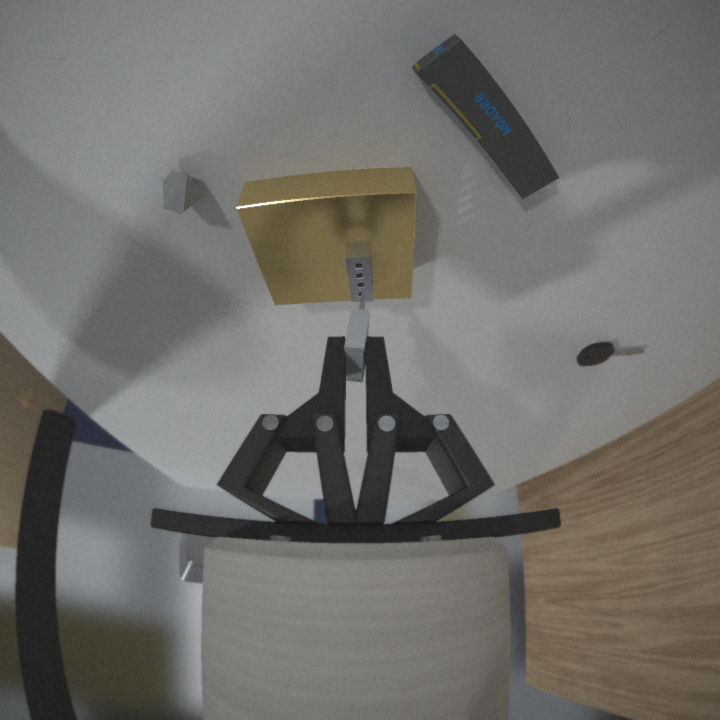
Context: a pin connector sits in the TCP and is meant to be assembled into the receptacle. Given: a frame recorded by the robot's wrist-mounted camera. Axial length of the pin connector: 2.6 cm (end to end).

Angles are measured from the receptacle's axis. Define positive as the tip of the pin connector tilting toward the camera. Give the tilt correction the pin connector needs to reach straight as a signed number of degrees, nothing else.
3
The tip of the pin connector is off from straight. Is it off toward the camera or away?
away
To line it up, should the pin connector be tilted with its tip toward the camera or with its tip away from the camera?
Tilt it 3° with its tip toward the camera.
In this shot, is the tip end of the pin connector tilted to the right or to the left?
It's tilted to the right.
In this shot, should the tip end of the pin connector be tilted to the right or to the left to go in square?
It should be tilted to the left.
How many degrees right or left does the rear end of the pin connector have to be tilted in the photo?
7° right.
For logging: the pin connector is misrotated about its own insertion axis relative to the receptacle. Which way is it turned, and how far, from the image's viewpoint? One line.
clockwise 5 degrees
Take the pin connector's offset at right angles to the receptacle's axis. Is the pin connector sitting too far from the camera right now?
Yes
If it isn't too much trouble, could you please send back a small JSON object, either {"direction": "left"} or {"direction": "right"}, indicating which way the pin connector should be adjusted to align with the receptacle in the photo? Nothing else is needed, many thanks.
{"direction": "left"}
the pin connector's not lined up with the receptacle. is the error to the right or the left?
to the right
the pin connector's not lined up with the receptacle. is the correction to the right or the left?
to the left
